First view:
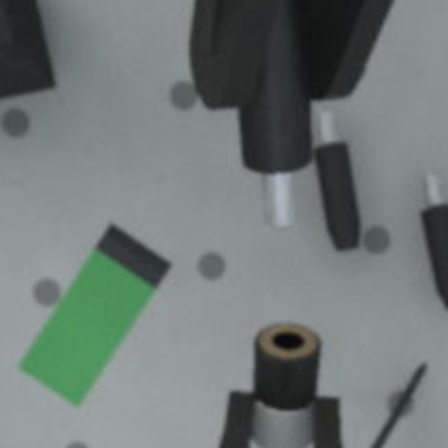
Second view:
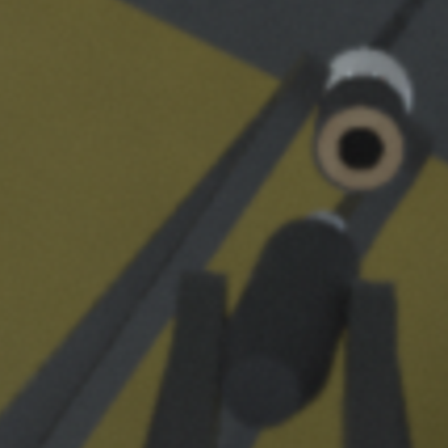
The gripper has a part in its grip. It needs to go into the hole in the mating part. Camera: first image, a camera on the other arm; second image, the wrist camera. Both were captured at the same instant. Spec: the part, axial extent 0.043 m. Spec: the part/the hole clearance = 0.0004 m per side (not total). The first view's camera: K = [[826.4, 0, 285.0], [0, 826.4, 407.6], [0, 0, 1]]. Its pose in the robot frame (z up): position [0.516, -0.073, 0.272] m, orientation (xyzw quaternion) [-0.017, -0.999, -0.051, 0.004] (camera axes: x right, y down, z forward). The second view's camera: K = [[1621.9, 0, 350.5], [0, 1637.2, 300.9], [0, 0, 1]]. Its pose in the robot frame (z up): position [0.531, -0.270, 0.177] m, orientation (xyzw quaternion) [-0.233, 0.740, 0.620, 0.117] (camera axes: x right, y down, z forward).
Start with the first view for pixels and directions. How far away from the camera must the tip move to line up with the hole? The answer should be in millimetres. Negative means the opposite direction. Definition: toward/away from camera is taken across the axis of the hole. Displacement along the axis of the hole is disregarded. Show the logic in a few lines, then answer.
The first view: tip at (280, 223), hole at (288, 340)
The second view: tip at (323, 232), hole at (360, 149)
Let g be the gap along the axis, d the offset away from the first view's camera, and s the offset to the right in the first view
s ≈ -2.4 mm
In the first view it looks 19.2 mm out along the axis: 0.82 g + 0.58 d + 0.01 s = 19.2
In the second view it looks 9.7 mm out along the axis: 0.33 g - 0.83 d + 0.45 s = 9.7
Solving: g = 25.5 mm, d = -2.9 mm
Final answer: 2.9
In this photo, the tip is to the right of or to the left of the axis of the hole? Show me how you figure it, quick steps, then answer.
Tip at (280, 223), hole at (288, 340)
Gap along the axis ≈ 25.5 mm
Pushed straight in, it lands at (274, 349)
Its miss has a component of 12.7 px to the left
Scale that way ≈ 5.39 px/mm
Offset = 12.7 / 5.39 = 2.4 mm
Final answer: left
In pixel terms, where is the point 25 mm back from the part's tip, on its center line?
(271, 66)
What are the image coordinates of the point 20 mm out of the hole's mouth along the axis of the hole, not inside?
(293, 245)
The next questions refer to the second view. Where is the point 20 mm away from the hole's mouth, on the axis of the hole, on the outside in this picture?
(355, 206)
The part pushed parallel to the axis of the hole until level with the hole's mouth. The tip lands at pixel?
(333, 156)
